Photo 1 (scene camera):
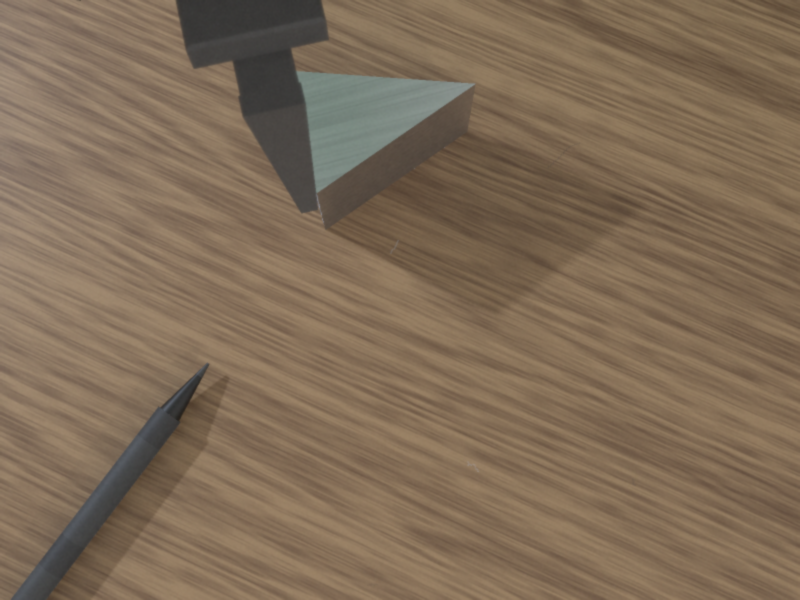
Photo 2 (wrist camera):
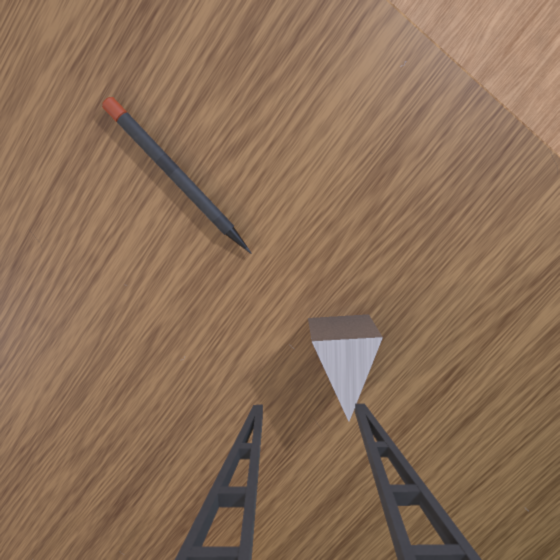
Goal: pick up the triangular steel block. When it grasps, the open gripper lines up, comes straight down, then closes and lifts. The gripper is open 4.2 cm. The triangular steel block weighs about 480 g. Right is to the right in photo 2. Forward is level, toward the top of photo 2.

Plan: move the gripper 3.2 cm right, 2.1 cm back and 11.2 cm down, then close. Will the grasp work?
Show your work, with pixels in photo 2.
Open fingertips: (312, 345) and (369, 345)
Their height above the table: 0.9 cm
Way in: clear.
The fingers overlap it by 3.3 cm from their tips.
Width at the pads: 3.2 cm
Once gripped, the pads press on it about 20° from head-on.
Weight: about 480 g
Center of mass: (343, 353), 0.1 cm horizontally from the middle of where it's gripped
The pads can hold that.
Answer: Yes.

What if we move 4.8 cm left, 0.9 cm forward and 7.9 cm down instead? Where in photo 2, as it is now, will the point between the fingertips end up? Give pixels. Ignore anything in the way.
(226, 325)

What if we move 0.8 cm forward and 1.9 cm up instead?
(312, 418)
